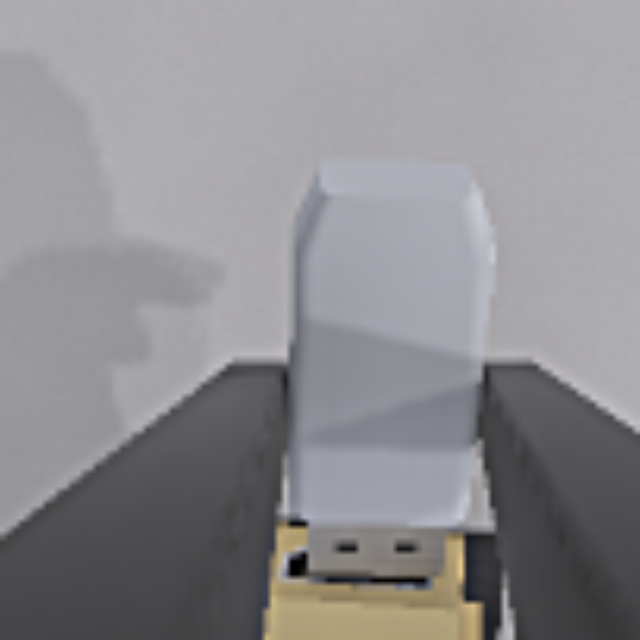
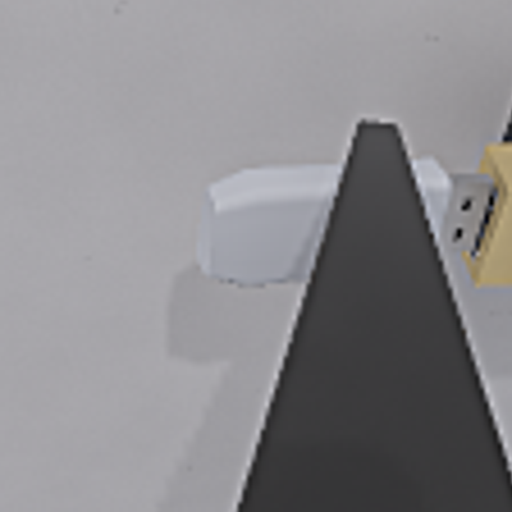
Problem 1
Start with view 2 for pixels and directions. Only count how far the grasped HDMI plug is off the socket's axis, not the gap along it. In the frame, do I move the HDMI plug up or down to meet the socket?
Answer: down
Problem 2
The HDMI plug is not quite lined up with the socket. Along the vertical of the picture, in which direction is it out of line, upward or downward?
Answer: Upward
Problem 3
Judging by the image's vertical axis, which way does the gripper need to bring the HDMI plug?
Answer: Down
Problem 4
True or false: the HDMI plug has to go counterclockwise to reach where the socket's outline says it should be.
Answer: False.
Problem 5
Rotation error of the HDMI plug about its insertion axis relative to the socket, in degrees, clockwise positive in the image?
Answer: -6
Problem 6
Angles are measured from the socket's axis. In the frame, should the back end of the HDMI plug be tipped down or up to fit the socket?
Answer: up
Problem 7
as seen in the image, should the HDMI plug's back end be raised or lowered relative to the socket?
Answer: it should be raised.
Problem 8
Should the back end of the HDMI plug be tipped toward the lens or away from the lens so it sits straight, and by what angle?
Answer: Away from the lens, 8°
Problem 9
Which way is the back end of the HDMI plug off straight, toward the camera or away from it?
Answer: Toward the camera, by 8°.
